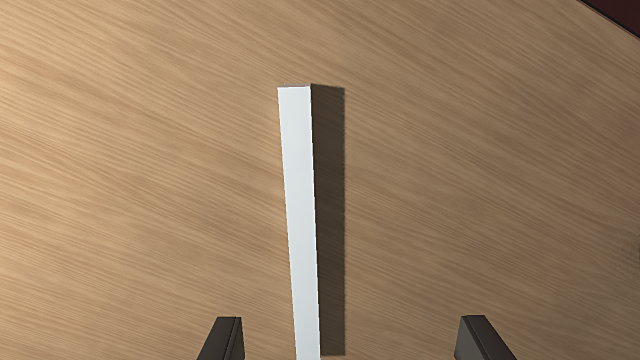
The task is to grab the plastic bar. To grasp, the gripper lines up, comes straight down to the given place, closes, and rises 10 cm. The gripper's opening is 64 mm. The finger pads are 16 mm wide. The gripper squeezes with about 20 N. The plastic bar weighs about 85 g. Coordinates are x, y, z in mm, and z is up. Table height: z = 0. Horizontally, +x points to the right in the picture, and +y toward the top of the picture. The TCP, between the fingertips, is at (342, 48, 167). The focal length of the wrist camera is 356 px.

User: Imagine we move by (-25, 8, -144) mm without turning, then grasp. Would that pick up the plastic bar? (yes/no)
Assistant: no

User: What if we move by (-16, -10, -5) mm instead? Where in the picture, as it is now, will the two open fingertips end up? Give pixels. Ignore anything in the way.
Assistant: (200, 349) and (399, 347)
